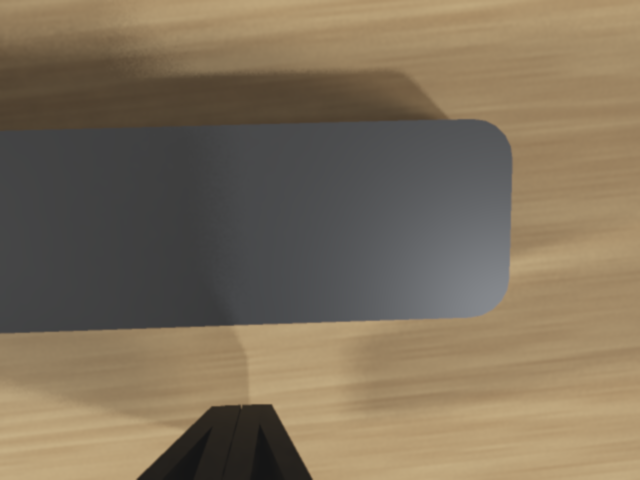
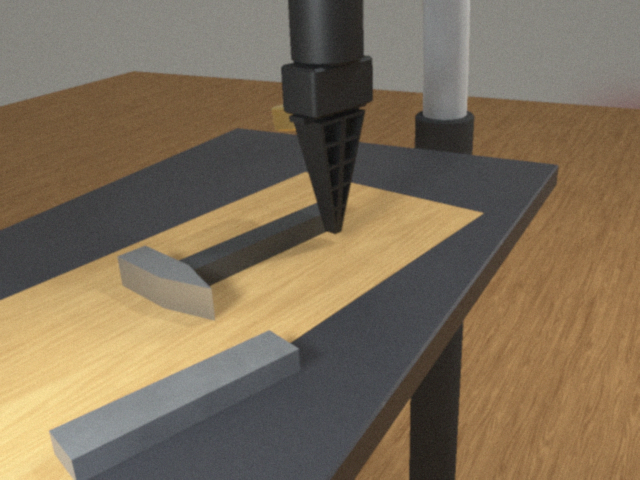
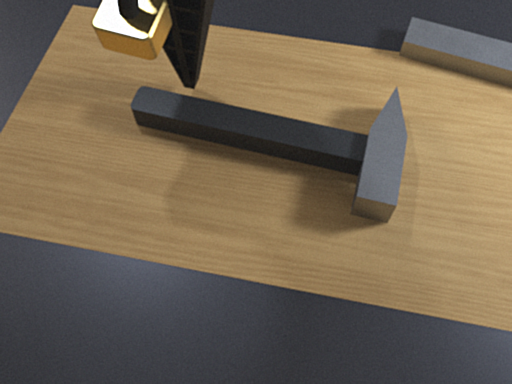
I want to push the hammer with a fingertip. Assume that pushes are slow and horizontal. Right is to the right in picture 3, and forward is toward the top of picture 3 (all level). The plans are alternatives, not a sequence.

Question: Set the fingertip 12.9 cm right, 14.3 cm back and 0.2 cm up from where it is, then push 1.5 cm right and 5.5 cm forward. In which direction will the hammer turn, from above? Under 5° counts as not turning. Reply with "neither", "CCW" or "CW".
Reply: neither

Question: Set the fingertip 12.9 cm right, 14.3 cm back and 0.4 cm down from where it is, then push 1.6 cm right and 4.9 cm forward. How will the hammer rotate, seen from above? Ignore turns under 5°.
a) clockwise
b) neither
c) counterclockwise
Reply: b

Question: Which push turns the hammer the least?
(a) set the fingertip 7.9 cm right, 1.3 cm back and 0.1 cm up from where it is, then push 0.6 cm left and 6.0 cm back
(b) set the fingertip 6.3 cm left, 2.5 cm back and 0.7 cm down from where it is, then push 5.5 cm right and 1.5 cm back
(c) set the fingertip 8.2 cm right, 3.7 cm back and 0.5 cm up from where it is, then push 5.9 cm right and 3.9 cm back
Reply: (b)

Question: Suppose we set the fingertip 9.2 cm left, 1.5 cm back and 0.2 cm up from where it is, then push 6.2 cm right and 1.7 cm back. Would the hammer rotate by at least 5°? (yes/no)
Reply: no

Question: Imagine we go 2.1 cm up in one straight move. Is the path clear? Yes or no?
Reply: Yes

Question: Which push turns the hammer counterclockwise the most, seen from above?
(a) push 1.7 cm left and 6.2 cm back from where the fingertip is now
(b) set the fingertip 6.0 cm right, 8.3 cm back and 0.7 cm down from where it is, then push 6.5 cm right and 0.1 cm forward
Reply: (a)

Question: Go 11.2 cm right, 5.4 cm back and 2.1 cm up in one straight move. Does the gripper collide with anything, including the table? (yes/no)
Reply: no

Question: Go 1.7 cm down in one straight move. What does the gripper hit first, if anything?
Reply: The table

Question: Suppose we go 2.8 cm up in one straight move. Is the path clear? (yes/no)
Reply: yes
